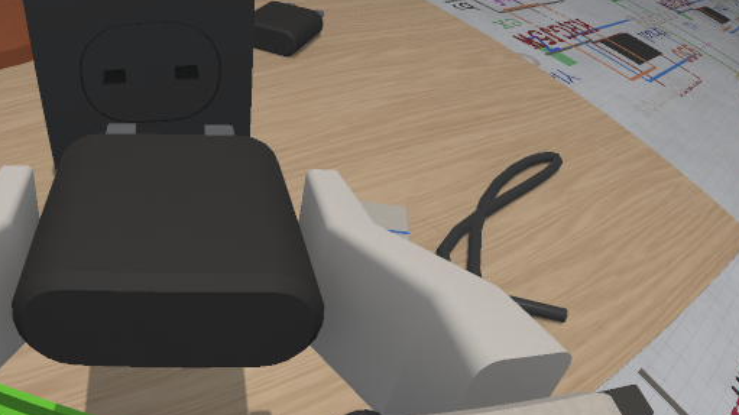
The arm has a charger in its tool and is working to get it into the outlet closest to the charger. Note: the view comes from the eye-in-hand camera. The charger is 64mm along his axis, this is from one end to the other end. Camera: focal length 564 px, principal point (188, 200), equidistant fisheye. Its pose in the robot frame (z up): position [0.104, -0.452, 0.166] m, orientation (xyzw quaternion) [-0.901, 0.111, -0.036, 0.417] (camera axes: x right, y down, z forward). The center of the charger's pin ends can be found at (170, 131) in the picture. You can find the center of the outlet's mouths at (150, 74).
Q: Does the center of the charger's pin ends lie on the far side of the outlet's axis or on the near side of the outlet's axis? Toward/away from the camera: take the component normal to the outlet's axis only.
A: near side

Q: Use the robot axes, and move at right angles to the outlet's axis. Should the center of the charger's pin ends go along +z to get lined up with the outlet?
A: no

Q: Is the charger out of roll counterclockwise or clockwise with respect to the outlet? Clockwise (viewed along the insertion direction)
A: clockwise

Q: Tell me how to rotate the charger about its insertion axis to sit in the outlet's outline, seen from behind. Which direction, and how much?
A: Counterclockwise, 4 degrees

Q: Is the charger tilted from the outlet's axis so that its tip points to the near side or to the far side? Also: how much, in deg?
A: far side, 8°

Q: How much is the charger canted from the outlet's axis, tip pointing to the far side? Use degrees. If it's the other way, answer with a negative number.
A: 8

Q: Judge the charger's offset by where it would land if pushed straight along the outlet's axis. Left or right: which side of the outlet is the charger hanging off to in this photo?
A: right

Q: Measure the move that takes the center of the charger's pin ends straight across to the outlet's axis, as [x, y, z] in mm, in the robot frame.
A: [-5.1, 0.9, -7.0]

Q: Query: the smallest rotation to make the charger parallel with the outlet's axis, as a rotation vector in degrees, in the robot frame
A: [8, -1, 1]

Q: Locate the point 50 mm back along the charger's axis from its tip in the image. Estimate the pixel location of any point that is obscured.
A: (168, 269)

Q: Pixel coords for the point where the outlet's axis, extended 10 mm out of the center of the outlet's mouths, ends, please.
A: (150, 91)

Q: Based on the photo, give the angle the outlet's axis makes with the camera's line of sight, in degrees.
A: 28°

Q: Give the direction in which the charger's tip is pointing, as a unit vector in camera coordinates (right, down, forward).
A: [-0.02, -0.53, 0.85]

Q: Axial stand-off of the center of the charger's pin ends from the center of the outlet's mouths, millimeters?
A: 42 mm

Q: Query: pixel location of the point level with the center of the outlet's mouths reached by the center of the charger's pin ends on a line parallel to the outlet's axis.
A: (166, 52)
